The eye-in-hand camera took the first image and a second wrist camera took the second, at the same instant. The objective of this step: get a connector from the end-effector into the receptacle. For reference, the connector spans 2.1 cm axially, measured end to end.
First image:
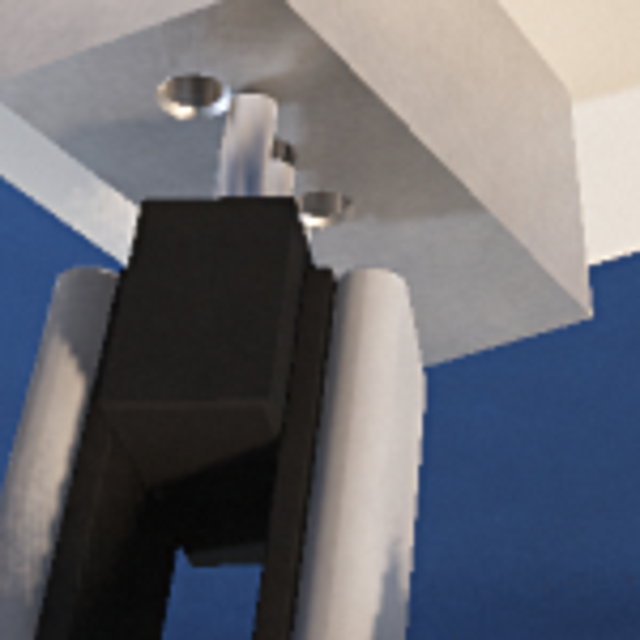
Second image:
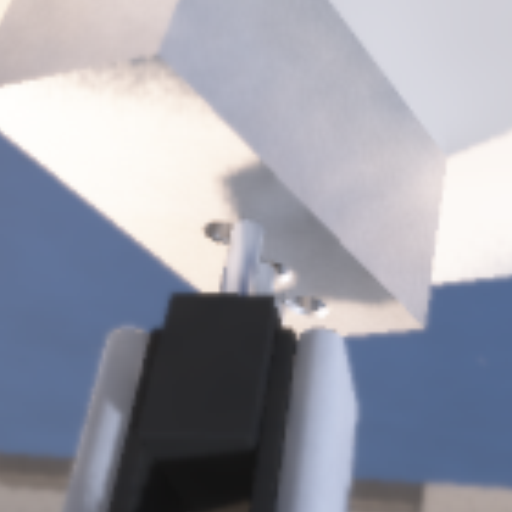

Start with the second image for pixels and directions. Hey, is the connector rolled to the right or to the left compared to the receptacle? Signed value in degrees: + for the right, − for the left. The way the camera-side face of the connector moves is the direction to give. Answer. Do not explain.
23
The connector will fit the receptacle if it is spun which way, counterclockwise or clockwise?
counterclockwise
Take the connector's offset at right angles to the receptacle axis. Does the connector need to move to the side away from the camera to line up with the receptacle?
Yes
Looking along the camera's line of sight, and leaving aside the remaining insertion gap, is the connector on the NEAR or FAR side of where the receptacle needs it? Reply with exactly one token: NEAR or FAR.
NEAR
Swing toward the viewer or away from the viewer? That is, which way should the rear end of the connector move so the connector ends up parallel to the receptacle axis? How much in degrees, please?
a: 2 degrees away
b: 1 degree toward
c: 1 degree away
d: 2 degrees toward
a
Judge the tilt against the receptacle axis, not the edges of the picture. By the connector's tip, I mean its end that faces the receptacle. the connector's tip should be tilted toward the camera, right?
yes
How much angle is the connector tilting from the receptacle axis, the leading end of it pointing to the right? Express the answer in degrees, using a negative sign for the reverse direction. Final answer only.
-4
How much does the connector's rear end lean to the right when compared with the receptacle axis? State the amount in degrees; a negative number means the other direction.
4
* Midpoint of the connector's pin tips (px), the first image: (272, 171)
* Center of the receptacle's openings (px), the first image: (260, 156)
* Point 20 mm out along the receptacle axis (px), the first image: (239, 452)
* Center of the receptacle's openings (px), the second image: (269, 272)
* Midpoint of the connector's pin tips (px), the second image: (261, 269)
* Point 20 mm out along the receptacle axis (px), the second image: (219, 475)
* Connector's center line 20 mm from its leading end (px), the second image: (224, 474)
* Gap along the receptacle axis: 0.0 cm
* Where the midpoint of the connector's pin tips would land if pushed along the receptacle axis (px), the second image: (262, 265)
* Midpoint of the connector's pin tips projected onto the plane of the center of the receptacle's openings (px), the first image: (272, 165)
